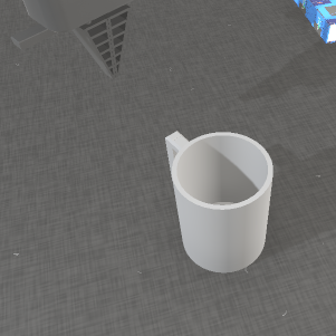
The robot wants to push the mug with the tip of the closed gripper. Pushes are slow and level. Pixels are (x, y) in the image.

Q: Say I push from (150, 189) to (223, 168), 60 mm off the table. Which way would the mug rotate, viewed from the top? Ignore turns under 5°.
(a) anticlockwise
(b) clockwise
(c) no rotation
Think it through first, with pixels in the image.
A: In the image, it goes mostly right.
The center of mass is at (218, 204). Projected to the push's height, it's at (217, 187).
The push's line passes above the center of mass.
Pushing right, above the center of mass, turns it clockwise.
Answer: b
